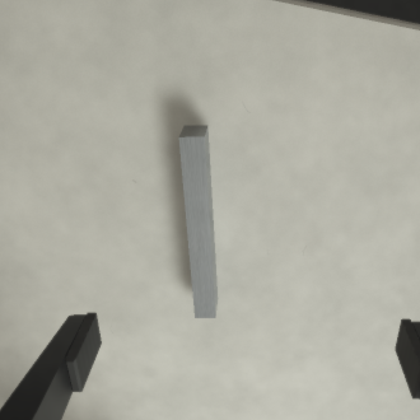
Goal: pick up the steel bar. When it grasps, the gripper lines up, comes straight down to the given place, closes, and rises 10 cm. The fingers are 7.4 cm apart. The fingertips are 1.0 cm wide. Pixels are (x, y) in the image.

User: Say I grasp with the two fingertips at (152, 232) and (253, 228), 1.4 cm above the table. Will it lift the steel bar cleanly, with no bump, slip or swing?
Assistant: Yes
